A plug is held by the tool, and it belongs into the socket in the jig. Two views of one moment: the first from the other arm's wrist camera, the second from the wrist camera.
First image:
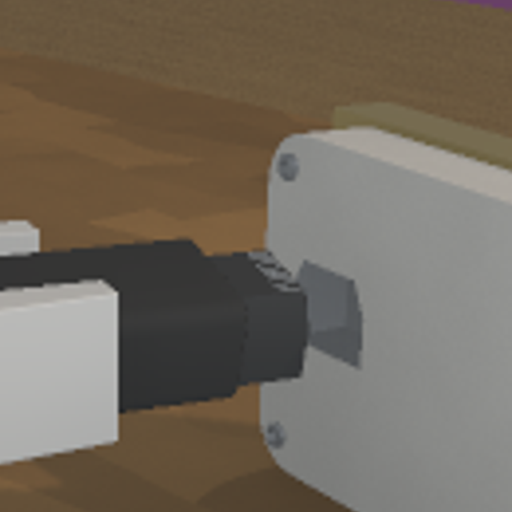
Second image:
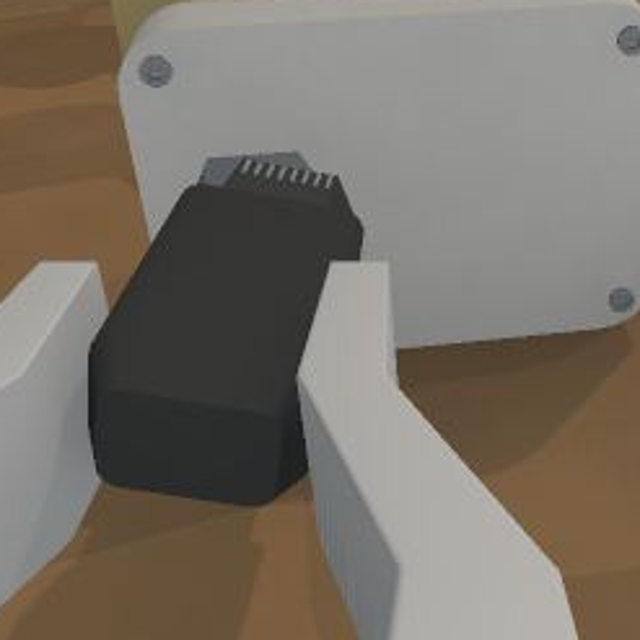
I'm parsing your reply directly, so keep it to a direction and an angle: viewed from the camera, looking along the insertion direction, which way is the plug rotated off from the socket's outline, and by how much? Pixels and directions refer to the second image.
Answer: clockwise 13°
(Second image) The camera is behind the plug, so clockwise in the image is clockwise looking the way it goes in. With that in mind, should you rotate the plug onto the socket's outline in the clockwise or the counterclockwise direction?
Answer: Rotate it in the counterclockwise direction.
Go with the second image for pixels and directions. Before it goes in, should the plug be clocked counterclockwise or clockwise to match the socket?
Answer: counterclockwise
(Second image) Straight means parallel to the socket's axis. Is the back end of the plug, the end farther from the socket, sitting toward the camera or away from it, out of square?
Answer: Away from it
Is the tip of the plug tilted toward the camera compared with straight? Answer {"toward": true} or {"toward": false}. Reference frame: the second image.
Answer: {"toward": true}
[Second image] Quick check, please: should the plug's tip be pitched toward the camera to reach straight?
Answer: No
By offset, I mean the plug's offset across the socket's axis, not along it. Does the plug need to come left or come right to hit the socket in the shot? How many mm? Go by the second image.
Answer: Left, 3.9 mm
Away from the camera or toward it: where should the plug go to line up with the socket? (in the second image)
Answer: Away from it
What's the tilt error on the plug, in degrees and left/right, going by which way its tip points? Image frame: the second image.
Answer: 9° right
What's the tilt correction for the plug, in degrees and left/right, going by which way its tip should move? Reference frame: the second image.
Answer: 9° left
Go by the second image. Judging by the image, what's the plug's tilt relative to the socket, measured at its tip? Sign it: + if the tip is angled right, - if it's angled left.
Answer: 9°
